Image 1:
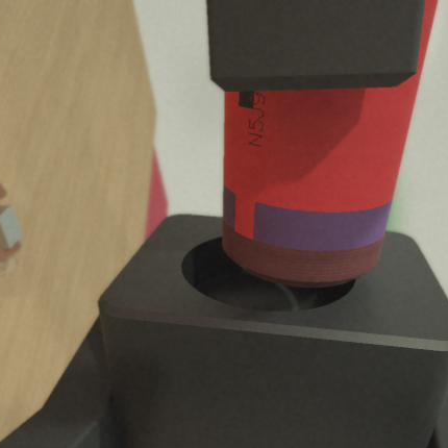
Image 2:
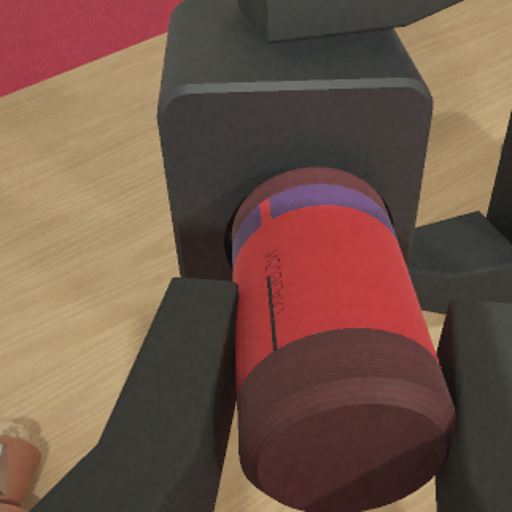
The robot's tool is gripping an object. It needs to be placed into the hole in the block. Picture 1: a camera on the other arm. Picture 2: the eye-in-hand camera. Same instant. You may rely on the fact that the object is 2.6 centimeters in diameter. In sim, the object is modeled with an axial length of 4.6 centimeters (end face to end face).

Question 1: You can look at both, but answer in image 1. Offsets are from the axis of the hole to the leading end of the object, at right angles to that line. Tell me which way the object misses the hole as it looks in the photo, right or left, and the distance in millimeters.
Right, 5.0 millimeters
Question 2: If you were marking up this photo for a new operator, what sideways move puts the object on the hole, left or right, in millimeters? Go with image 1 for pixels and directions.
Left, 5.0 mm
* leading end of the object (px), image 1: [298, 256]
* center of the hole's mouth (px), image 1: [268, 265]
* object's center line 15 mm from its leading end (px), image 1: [309, 165]
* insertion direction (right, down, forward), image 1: [-0.05, 0.84, 0.53]
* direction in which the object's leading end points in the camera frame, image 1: [-0.05, 0.85, 0.53]
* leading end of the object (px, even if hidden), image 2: [309, 227]
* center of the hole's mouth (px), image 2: [310, 242]
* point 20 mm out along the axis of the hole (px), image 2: [324, 323]
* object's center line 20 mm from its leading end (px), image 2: [324, 309]
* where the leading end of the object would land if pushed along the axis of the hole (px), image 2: [308, 219]
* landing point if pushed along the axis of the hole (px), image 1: [297, 267]
